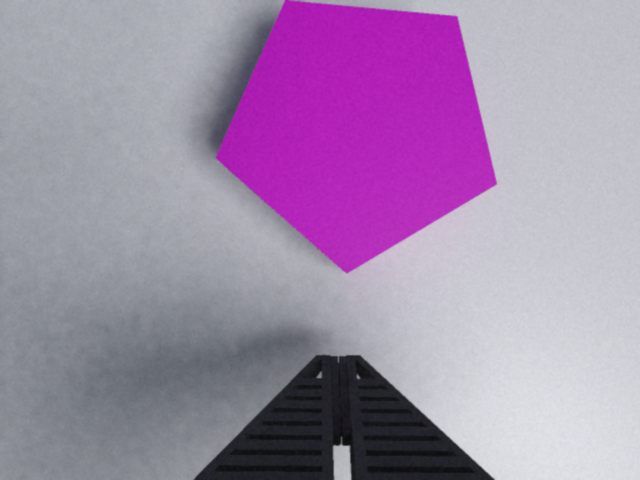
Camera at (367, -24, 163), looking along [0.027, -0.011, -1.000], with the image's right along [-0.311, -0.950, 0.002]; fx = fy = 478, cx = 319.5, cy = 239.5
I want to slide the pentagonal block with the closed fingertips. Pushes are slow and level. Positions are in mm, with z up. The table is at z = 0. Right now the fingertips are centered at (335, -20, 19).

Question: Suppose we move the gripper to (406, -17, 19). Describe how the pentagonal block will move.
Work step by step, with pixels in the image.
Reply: The push goes from (338, 360) to (256, 138).
In the image, it goes mostly up.
The center of mass is at (357, 135). Projected to the push's height, it's at (359, 129).
The push's line passes left of the center of mass.
Pushing up, left of the center of mass, turns it clockwise.
Answer: It slides, and turns clockwise by about 20° (seen from above).
